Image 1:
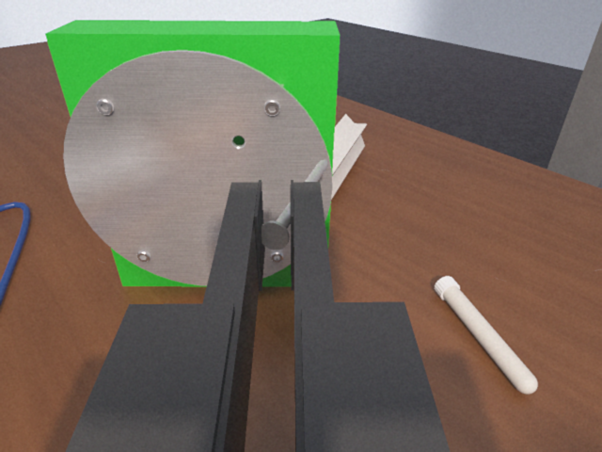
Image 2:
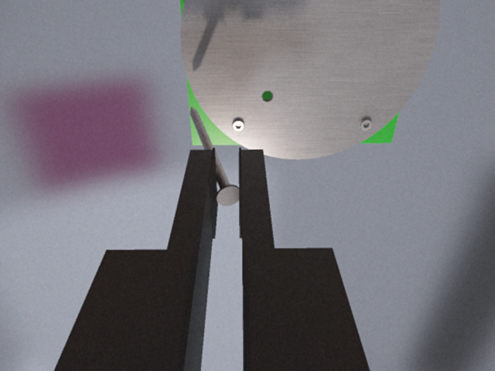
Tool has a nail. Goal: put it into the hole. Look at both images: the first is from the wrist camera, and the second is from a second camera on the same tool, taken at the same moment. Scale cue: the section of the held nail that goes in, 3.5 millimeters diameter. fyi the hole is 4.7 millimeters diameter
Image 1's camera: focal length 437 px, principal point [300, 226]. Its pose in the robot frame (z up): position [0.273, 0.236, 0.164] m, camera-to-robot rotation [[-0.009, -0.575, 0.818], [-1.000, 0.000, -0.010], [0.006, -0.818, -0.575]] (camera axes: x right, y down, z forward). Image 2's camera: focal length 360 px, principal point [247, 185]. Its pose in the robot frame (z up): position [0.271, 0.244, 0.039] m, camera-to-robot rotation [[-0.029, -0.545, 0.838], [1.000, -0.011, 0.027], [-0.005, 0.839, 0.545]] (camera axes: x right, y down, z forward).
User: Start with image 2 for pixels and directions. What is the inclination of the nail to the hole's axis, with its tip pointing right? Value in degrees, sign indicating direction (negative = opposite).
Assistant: -16
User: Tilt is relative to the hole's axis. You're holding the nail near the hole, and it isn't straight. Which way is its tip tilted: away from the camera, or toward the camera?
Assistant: toward
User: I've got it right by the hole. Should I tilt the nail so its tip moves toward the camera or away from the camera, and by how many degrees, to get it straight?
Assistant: Tip away from the camera, 7°
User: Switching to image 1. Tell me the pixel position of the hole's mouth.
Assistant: [238, 141]
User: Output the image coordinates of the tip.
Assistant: [326, 160]
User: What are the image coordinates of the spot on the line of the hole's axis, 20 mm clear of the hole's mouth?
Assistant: [231, 166]
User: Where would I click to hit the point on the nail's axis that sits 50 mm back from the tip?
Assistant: [283, 222]
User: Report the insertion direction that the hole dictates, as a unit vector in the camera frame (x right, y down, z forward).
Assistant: [0.00, -0.57, 0.82]
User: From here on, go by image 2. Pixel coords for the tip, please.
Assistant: [191, 107]
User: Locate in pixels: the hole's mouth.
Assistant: [267, 96]
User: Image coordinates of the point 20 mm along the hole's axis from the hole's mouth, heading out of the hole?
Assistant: [271, 112]
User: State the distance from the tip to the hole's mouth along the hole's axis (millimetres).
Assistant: 14 mm
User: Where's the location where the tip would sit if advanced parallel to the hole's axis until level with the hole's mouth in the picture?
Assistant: [194, 95]
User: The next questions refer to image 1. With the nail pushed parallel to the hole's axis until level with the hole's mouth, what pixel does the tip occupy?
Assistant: [324, 143]
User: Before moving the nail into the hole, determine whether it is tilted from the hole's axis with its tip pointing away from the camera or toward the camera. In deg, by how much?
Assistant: Away, 6°
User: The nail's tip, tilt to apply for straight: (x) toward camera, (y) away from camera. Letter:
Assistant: x
